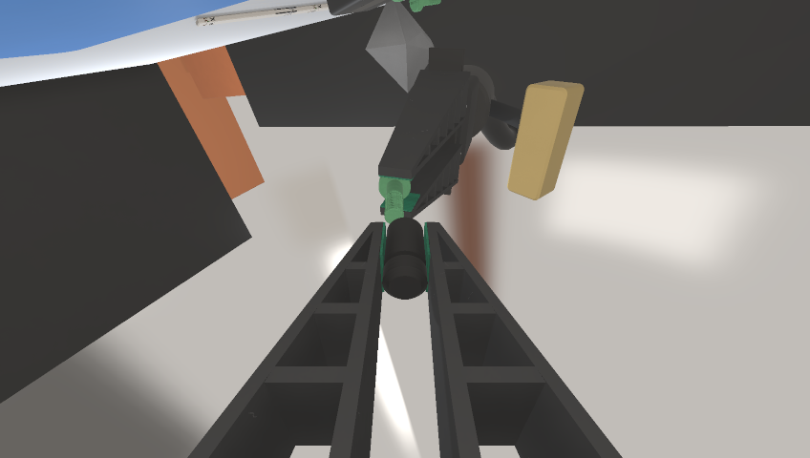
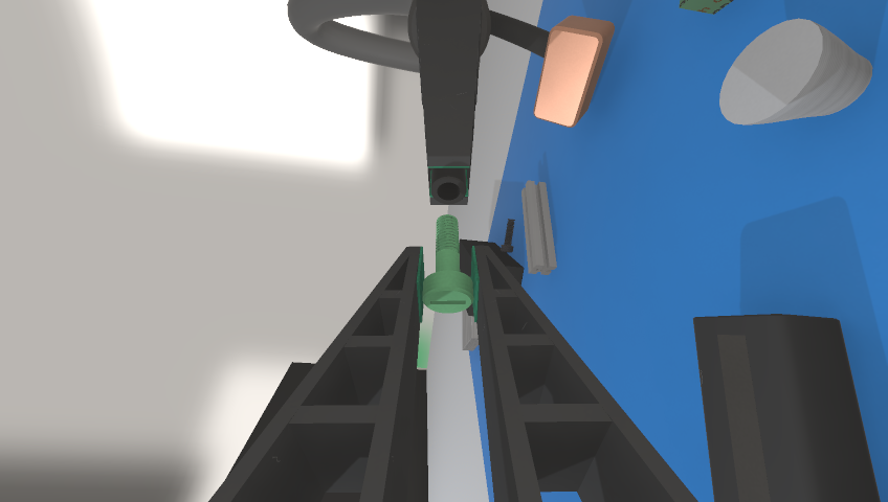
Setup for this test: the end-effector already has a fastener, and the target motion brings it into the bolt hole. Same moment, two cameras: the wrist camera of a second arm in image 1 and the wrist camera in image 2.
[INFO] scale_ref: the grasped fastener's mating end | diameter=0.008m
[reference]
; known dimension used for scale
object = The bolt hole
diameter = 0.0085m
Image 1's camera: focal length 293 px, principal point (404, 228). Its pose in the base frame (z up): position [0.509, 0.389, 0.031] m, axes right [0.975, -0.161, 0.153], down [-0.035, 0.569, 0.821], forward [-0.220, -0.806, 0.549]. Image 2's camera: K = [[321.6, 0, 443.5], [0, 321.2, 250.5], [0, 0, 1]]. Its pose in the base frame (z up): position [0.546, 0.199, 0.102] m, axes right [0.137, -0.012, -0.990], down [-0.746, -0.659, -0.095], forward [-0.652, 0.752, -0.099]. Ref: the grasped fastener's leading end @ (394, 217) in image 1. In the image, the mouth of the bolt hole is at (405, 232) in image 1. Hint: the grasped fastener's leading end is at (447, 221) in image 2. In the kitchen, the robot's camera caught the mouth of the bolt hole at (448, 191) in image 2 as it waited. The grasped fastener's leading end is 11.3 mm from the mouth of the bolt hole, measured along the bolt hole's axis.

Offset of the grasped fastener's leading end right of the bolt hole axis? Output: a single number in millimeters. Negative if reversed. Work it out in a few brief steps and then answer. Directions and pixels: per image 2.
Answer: Leading end at (447, 221), bolt hole at (448, 191)
Gap along the axis ≈ 11.3 mm
Pushed straight in, it lands at (447, 200)
Its miss has a component of 1.2 px left
Scale that way ≈ 2.67 px/mm
Offset = 1.2 / 2.67 = 0.4 mm
Final answer: -0.4
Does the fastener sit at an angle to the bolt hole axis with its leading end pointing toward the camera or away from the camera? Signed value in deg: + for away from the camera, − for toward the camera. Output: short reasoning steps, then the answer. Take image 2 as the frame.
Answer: Leading end at (447, 221)
30 mm back along its center line: (448, 294)
If it were straight, that would be at (446, 293)
The difference has a component of 1.1 px away from the camera
At about 1.78 px/mm, that's 1.1 / 1.78 = 0.6 mm
Its back end leans asin(0.6 / 30) = 1° that way, so its leading end points toward the camera
Final answer: -1
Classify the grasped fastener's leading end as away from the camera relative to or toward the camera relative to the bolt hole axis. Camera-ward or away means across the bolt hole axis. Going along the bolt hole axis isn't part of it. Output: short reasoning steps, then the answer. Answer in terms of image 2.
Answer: Image 2: leading end at (447, 221), bolt hole at (448, 191)
Image 1: leading end at (394, 217), bolt hole at (405, 232)
Let g be the gap along the axis, d the offset away from image 2's camera, and s the offset to the right in image 2
s ≈ -0.5 mm
In image 2 it looks 10.6 mm out along the axis: 0.64 g + 0.77 d = 10.6
In image 1 it looks -4.3 mm across the axis (right is positive): -1.0 d - 0.01 s = -4.3
Solving: g = 11.4 mm, d = 4.3 mm
Final answer: away
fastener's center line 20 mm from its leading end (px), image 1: (394, 193)
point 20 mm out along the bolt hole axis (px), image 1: (405, 205)
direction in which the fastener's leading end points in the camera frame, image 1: [0.02, 0.57, -0.82]
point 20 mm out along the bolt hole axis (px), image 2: (448, 231)
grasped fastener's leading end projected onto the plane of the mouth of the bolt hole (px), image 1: (393, 233)
